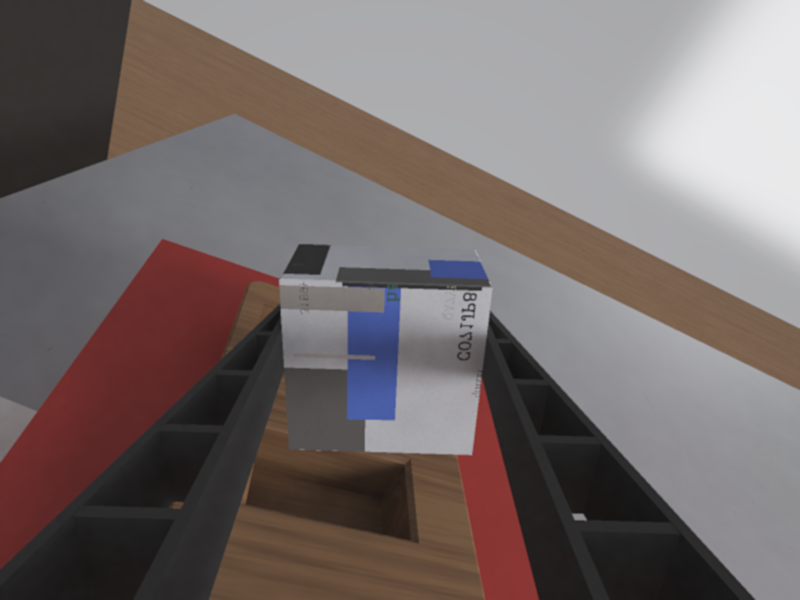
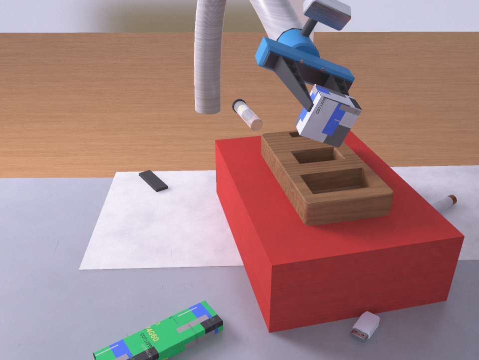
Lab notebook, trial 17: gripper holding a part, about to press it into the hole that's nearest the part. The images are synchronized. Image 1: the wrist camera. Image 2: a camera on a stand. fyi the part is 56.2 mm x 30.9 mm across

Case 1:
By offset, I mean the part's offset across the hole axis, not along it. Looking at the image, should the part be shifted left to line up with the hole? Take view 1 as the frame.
Yes

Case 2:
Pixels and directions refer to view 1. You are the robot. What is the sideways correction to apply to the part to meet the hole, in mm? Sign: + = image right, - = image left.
-3.7 mm

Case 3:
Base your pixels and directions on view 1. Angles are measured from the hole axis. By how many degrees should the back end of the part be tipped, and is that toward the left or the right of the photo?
23.1°, toward the right.

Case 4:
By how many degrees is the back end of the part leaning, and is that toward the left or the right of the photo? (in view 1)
23.1°, toward the left.

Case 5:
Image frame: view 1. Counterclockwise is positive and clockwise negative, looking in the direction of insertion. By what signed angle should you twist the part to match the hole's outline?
+4.9°

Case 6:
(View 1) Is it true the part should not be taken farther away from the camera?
Yes

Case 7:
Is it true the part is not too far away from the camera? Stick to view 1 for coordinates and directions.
No

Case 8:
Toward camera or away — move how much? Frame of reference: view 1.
4.4 mm toward the camera.
